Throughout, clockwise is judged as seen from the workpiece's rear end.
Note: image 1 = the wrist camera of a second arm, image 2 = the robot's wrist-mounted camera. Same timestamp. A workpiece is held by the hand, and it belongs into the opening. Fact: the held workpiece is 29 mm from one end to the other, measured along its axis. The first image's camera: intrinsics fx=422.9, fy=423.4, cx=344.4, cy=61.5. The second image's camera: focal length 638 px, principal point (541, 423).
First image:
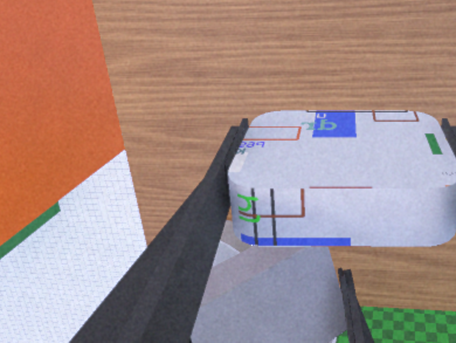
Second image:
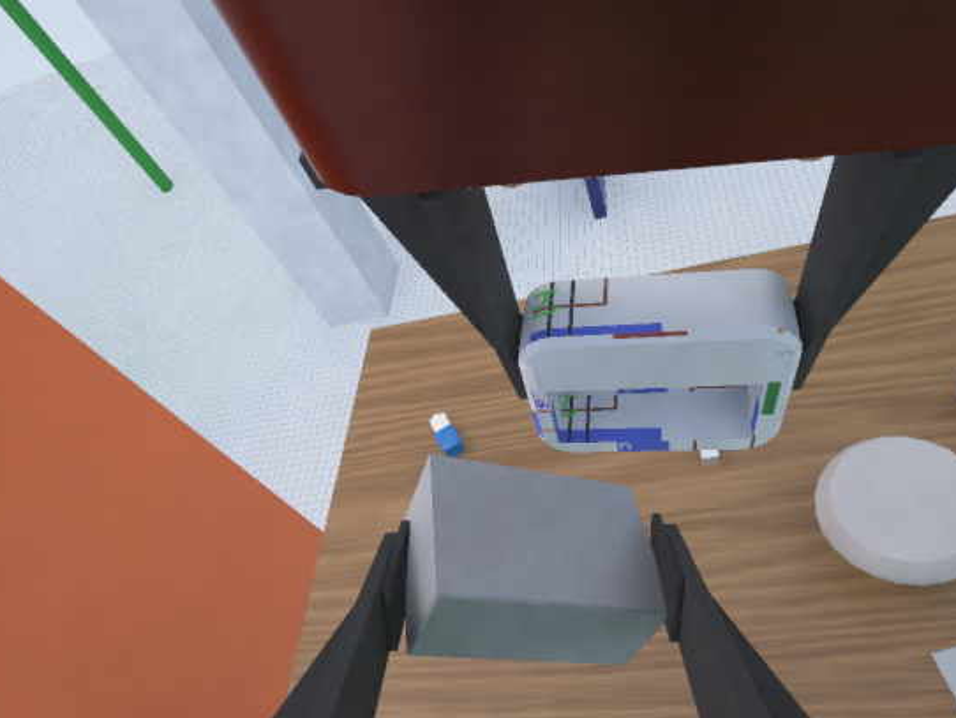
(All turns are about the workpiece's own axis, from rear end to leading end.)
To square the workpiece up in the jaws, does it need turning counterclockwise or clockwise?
Counterclockwise

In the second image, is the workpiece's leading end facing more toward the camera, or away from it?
Away
